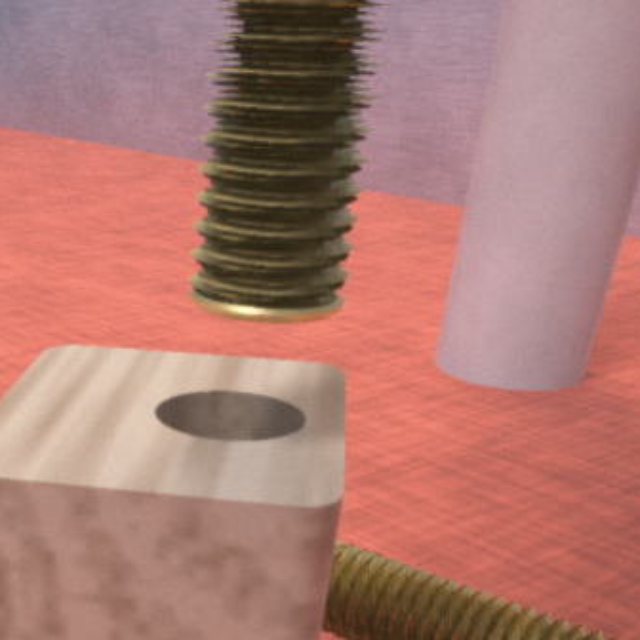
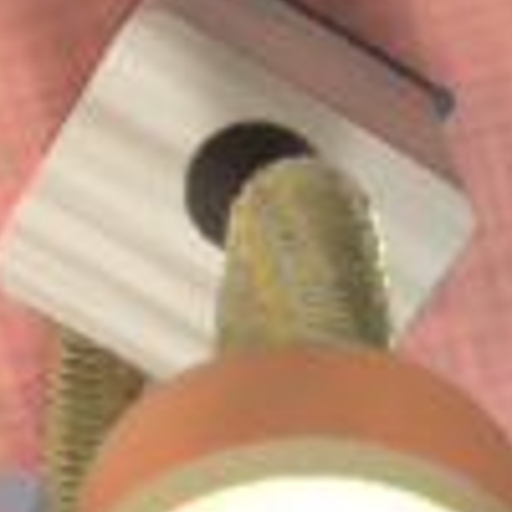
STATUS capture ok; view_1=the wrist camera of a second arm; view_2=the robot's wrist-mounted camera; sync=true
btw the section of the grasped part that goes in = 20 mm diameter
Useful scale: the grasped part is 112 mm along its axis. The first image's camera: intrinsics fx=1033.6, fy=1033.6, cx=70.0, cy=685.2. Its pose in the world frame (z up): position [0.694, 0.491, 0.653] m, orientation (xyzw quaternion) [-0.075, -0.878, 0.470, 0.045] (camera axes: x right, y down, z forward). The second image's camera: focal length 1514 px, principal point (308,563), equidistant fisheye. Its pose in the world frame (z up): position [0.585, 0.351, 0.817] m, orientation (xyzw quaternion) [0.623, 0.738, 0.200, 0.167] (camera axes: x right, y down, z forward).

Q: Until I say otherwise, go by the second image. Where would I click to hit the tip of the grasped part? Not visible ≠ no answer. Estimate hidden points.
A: (302,226)
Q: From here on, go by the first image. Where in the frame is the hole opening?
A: (229,414)
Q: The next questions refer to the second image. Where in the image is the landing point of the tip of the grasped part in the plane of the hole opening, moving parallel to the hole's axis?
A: (302,192)
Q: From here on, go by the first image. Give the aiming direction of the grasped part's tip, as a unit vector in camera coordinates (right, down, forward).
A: [-0.02, 0.83, 0.55]
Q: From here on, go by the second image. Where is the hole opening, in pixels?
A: (256,190)
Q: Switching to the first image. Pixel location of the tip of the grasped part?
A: (264,304)
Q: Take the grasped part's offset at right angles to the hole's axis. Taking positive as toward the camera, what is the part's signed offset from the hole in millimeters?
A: +6 mm
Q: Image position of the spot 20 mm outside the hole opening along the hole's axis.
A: (244,264)
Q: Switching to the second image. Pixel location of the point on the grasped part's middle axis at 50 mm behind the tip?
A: (304,362)
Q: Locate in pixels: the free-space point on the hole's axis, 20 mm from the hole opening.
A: (251,231)
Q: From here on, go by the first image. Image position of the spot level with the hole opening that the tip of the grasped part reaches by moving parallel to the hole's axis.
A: (250,430)
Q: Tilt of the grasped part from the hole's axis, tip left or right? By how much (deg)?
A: left, 0.9 degrees
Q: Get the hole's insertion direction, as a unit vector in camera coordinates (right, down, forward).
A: [-0.01, 0.83, 0.55]
